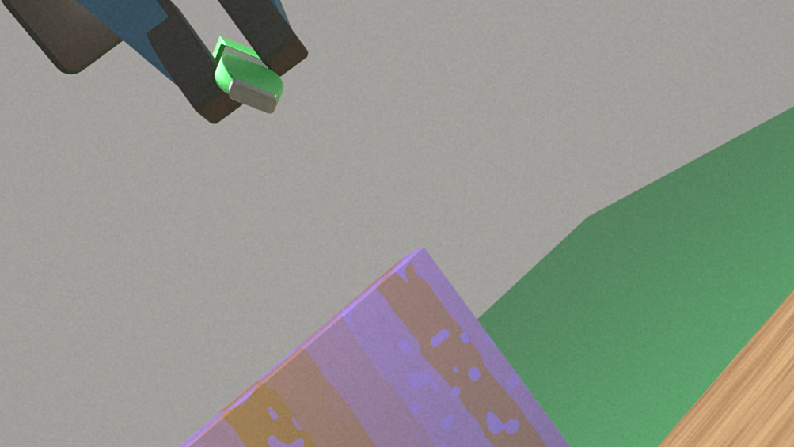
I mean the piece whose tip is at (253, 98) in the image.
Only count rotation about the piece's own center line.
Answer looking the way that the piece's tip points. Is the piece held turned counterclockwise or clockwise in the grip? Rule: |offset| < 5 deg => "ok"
clockwise
